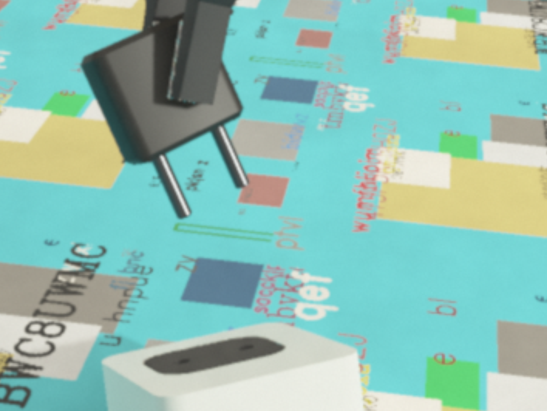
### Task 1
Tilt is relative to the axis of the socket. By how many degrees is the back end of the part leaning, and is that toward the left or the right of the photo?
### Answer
17°, toward the left.
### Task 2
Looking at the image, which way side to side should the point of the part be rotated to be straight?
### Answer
Left
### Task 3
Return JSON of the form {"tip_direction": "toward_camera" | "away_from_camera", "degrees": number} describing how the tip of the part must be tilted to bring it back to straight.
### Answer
{"tip_direction": "toward_camera", "degrees": 3}
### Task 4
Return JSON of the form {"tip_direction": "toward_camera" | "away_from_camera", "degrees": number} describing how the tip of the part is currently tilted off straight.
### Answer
{"tip_direction": "away_from_camera", "degrees": 3}
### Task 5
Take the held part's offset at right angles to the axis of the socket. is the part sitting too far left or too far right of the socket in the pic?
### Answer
too far right
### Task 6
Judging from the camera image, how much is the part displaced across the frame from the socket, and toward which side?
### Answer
5 mm toward the right
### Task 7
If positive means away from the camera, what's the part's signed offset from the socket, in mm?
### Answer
-4 mm
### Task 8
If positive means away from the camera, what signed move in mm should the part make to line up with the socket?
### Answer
+4 mm
